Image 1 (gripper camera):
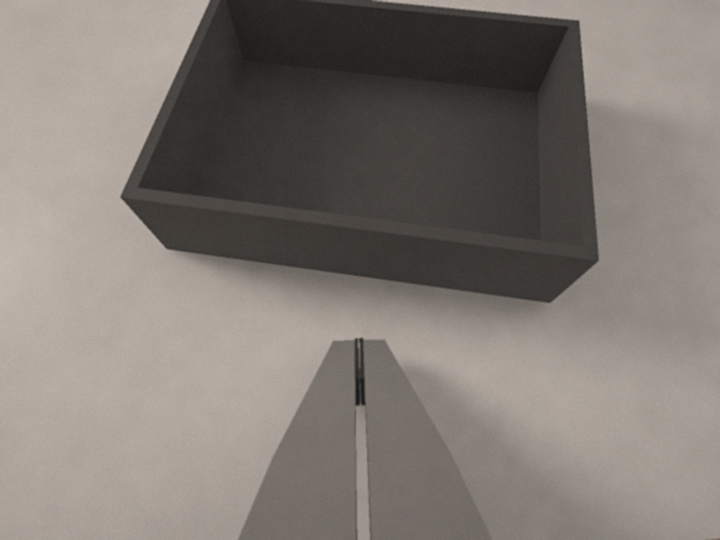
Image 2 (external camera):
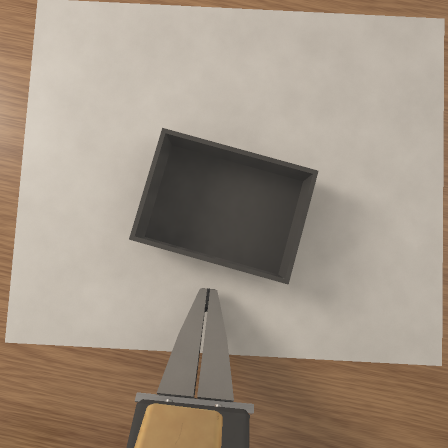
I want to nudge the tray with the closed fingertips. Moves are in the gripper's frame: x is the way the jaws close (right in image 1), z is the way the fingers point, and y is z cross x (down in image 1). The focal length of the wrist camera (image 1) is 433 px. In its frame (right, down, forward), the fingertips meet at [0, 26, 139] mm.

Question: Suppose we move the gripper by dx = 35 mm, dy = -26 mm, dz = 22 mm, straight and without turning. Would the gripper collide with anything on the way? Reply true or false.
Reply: true

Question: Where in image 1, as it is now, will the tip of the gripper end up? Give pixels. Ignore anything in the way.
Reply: [458, 244]
